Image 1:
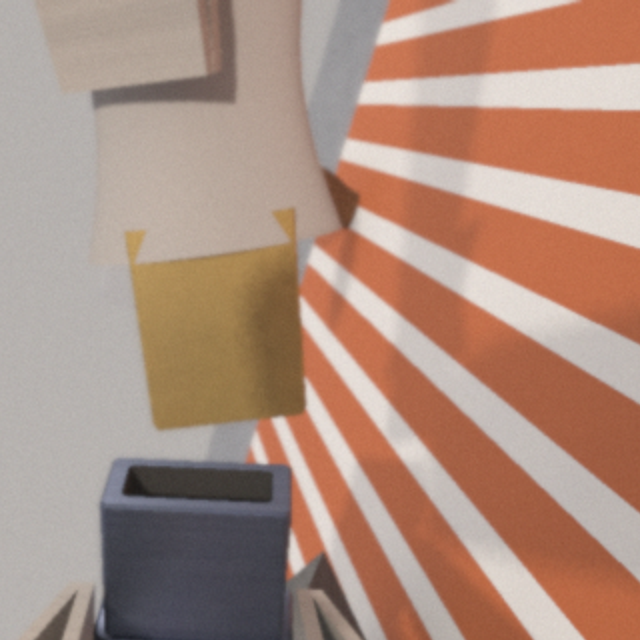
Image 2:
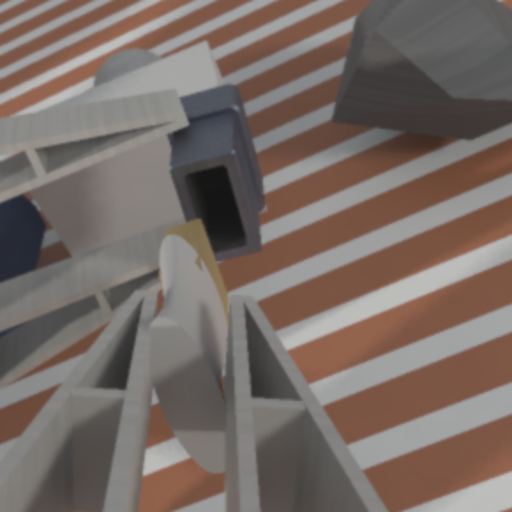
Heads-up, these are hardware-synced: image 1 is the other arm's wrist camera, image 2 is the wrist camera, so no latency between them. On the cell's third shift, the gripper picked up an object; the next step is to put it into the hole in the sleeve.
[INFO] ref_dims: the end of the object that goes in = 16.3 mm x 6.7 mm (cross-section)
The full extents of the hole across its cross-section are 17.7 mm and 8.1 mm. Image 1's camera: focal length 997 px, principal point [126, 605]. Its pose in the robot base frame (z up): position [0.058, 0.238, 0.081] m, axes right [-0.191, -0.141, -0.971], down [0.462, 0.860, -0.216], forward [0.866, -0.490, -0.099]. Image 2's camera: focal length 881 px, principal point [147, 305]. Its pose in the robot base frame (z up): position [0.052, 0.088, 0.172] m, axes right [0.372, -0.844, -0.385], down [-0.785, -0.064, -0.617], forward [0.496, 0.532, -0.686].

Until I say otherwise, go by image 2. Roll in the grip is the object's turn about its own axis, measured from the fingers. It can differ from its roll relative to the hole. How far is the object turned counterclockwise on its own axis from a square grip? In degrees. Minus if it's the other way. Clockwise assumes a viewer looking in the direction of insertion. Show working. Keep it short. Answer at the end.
Across its leading end, its midline runs from [180, 267] to [214, 257]
Square in the fingers, that would run from [179, 261] to [214, 263]
So it's rolled about 22° counterclockwise
Final answer: 22
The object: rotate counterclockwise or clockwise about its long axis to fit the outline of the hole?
clockwise
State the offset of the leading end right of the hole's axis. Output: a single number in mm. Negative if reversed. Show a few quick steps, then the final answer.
Leading end at [197, 262], hole at [216, 210]
Gap along the axis ≈ 11.3 mm
Pushed straight in, it lands at [198, 231]
Its miss has a component of 18.0 px left
Scale that way ≈ 5.27 px/mm
Offset = 18.0 / 5.27 = 3.4 mm
Final answer: -3.4
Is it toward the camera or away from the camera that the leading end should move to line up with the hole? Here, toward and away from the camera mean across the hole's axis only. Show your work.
Image 2: leading end at [197, 262], hole at [216, 210]
Image 1: leading end at [229, 411], hole at [198, 483]
Let g be the gap along the axis, d the offset away from image 2's camera, and s the offset to the right in image 2
s ≈ -3.4 mm
In image 2 it looks 9.2 mm out along the axis: 0.46 g + 0.89 d + 0.02 s = 9.2
In image 1 it looks 7.8 mm out along the axis: 0.88 g - 0.16 d + 0.44 s = 7.8
Solving: g = 11.4 mm, d = 4.5 mm
Final answer: toward
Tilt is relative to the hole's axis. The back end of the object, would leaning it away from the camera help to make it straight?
Yes
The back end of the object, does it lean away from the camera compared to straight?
No
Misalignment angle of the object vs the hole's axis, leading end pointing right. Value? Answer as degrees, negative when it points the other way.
0
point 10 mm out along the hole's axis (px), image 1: [200, 404]
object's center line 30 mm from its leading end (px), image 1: [197, 107]
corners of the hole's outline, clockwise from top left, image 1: [129, 464], [273, 471], [272, 503], [120, 496]
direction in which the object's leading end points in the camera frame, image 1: [0.15, 0.84, 0.52]
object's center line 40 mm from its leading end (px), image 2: [191, 372]
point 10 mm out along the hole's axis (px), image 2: [216, 236]
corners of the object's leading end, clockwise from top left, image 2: [166, 229], [200, 218], [227, 294], [194, 303]
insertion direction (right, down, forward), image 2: [0.06, -0.55, 0.83]
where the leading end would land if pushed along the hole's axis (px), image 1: [225, 503]
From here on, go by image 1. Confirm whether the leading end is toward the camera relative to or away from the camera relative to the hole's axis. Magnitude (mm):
toward, 4.7 mm
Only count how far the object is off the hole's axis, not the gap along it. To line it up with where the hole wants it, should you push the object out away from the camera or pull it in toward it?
Push out
